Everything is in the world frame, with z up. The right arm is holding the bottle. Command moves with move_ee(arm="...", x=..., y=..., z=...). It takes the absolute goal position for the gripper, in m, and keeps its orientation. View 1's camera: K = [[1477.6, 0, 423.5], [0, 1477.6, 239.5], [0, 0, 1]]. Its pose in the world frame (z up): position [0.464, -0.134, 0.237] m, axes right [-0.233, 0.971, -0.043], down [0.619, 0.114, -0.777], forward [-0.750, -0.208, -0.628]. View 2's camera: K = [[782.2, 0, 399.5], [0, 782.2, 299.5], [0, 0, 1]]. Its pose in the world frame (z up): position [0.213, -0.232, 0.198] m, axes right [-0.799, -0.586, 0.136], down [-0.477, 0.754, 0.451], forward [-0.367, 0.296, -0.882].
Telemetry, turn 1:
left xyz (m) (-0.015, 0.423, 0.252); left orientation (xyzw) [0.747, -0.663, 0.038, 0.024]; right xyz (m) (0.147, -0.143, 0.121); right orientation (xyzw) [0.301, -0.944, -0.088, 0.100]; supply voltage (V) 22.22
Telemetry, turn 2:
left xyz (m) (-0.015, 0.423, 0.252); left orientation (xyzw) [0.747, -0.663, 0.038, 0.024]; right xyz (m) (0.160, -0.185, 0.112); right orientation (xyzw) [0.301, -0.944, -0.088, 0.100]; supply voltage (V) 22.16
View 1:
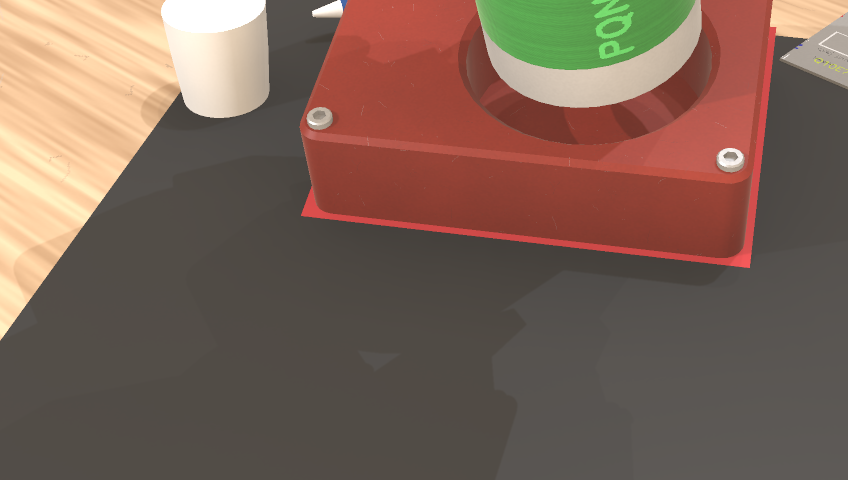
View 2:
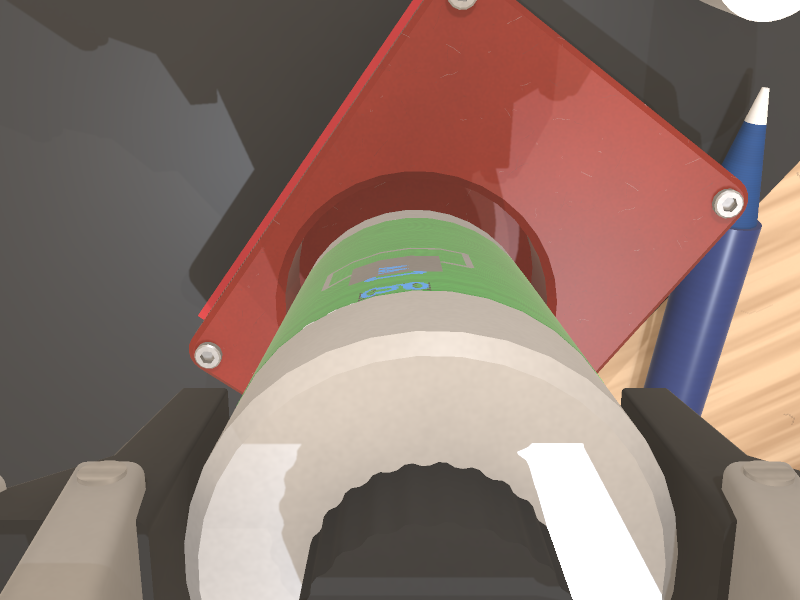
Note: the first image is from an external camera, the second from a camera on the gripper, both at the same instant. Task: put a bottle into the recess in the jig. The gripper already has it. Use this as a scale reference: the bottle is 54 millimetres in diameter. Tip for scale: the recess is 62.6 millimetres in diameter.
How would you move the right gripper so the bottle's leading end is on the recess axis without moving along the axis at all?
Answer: move_ee(arm="right", x=0.161, y=-0.186, z=0.112)
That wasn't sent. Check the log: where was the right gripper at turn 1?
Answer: (0.147, -0.143, 0.121)
